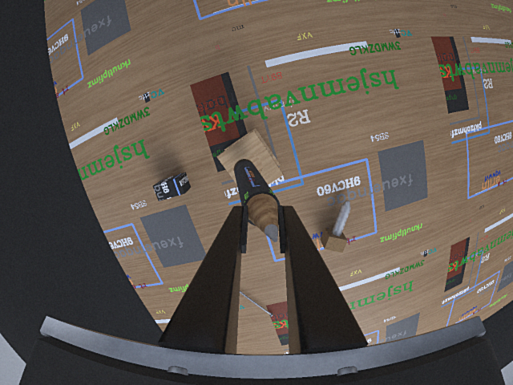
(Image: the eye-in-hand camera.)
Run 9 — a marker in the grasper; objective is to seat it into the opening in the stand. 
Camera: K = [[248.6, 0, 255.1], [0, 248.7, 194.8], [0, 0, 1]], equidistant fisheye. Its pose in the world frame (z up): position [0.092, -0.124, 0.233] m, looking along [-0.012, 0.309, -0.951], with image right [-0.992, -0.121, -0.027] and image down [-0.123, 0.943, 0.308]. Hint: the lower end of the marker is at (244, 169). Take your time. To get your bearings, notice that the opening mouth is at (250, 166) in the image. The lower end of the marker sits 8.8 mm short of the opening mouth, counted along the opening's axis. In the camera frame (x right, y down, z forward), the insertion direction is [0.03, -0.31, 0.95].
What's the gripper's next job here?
Tilt the marker's rear end 9 deg left, pivoting on its leading end. Move the marker 4.3 mm right. Then slide it straight in.
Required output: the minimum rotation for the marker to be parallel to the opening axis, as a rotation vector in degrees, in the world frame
[-2, 9, 0]
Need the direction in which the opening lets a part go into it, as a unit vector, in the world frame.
[0.00, 0.00, -1.00]
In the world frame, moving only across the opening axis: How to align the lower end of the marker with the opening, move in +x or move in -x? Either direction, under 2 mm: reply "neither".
-x
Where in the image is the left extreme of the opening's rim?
(238, 166)
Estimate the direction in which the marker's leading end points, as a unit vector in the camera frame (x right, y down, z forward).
[-0.13, -0.30, 0.95]
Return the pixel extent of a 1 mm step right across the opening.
1.3
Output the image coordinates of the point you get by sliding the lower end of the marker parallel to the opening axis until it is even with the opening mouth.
(245, 166)
